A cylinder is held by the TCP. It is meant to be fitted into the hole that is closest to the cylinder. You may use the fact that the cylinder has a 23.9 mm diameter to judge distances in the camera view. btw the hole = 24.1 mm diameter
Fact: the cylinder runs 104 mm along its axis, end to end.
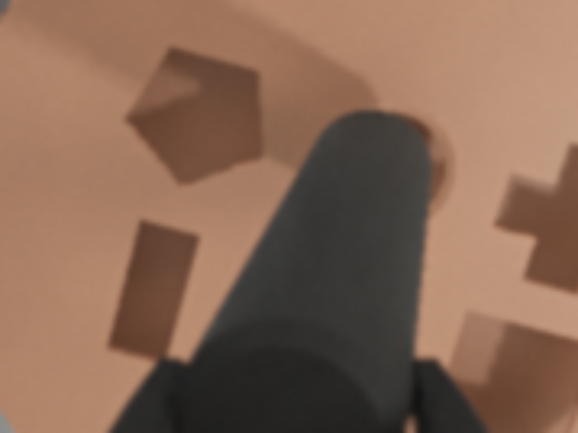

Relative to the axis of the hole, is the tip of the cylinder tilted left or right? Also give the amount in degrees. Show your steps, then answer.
Tip at (371, 167)
50 mm back along its center line: (343, 253)
If it were straight, that would be at (386, 265)
The difference has a component of 40.4 px left
At about 6.79 px/mm, that's 40.4 / 6.79 = 5.9 mm
Its back end leans asin(5.9 / 50) = 7° that way, so its tip points right
Final answer: Right, 7°
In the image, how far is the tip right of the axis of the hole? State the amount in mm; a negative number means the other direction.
-3.2
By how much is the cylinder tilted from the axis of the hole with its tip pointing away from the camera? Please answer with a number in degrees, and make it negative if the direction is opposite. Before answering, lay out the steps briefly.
Tip at (371, 167)
50 mm back along its center line: (343, 253)
If it were straight, that would be at (386, 265)
The difference has a component of 17.7 px towards the camera
At about 6.4 px/mm, that's 17.7 / 6.4 = 2.8 mm
Its back end leans asin(2.8 / 50) = 3° that way, so its tip points away from the camera
Final answer: 3
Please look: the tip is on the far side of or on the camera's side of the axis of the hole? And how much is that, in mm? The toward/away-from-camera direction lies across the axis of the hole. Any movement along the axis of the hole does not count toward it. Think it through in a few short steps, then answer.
Tip at (371, 167), hole at (387, 169)
Gap along the axis ≈ 12.2 mm
Pushed straight in, it lands at (368, 149)
Its miss has a component of 22.3 px towards the camera
Scale that way ≈ 4.67 px/mm
Offset = 22.3 / 4.67 = 4.8 mm
Final answer: Camera's side, 4.8 mm
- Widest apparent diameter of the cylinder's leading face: 102 px
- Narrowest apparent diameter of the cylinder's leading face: 98 px
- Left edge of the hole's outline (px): (330, 179)
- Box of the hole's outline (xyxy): [330, 113, 446, 224]
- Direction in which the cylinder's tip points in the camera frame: [0.15, -0.19, 0.97]
